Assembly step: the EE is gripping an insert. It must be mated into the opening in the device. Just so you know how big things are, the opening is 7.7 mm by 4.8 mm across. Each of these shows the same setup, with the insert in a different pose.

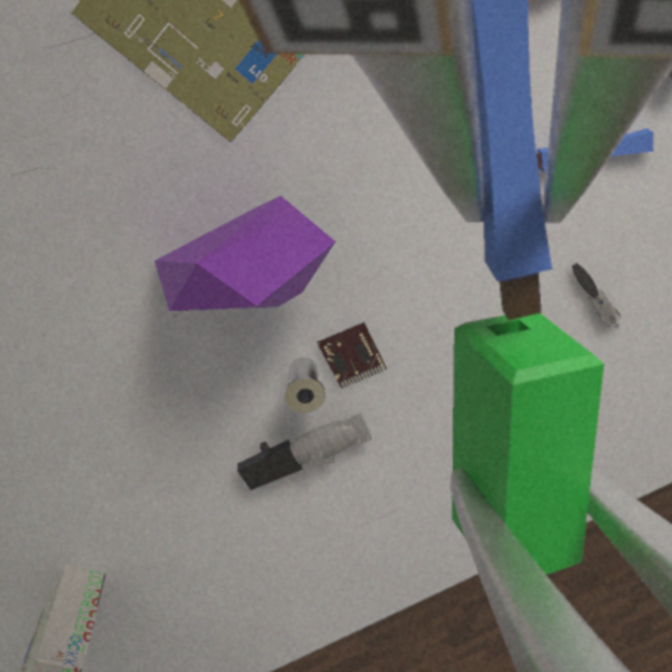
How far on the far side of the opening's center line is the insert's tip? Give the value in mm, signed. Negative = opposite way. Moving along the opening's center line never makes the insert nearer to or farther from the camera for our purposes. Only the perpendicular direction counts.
-3.9
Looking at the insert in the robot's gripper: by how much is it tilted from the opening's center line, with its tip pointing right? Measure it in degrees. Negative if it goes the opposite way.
7
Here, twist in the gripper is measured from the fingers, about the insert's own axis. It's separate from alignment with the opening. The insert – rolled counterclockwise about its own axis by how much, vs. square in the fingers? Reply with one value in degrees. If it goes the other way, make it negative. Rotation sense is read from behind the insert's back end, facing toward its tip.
17
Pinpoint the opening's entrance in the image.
[508, 327]
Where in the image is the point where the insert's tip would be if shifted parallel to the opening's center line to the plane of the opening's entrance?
[520, 337]
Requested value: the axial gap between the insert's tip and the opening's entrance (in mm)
5.2 mm

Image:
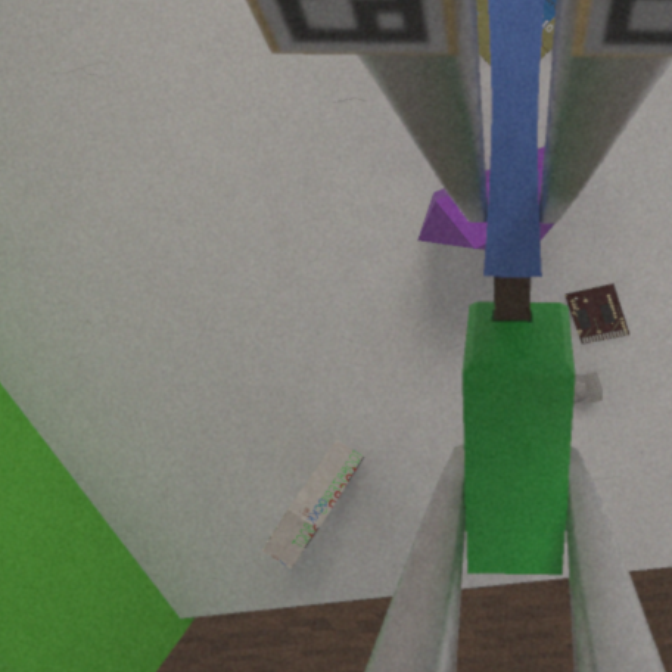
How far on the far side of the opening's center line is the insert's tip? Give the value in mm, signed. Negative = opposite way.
0.0
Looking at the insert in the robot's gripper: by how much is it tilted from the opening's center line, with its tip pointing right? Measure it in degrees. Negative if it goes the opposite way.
0
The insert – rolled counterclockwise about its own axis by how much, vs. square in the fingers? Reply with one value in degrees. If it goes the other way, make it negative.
0
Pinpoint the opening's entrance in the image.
[512, 315]
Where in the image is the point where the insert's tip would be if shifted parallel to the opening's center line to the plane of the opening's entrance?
[512, 315]
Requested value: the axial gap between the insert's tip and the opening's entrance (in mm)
0.2 mm

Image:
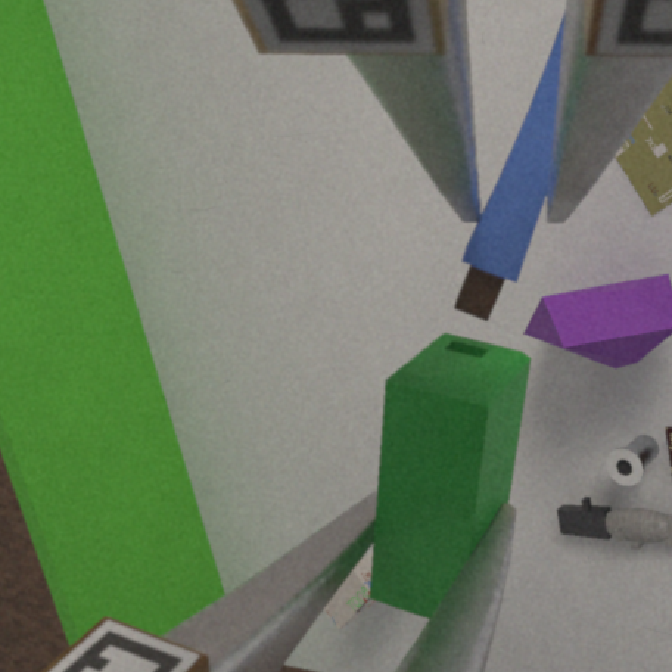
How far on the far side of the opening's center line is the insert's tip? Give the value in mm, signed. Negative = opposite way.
-1.3
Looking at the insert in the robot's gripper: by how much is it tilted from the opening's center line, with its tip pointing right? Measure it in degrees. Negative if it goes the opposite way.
-14
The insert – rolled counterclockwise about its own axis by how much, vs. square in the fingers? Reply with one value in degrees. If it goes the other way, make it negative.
-3
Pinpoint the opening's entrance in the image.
[467, 349]
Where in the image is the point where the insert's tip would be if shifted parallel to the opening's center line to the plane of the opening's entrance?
[466, 352]
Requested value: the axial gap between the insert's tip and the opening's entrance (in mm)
8.3 mm
